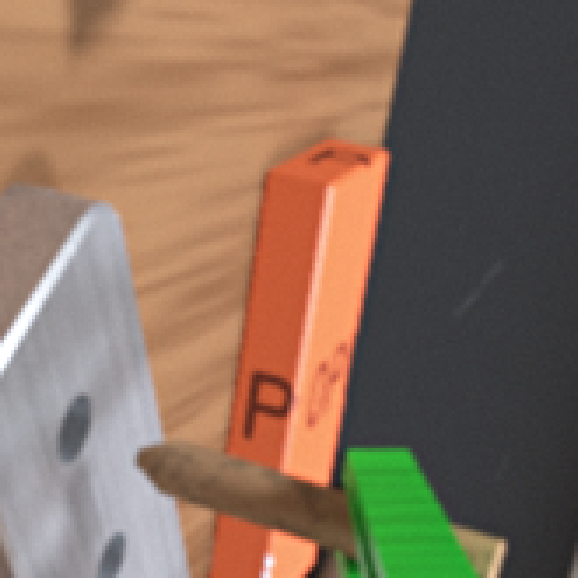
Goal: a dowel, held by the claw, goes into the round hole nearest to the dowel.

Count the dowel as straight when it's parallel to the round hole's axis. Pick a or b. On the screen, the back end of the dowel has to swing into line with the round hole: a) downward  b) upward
b

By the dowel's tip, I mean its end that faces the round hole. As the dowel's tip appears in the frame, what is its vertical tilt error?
Tip tilted up

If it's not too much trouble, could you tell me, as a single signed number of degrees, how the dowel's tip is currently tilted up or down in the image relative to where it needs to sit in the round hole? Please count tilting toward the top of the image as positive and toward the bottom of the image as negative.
+2°

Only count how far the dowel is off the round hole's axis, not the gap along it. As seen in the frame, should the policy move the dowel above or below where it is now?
Above

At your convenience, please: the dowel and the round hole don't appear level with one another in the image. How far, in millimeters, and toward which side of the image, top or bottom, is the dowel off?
Toward the bottom, 0.7 mm
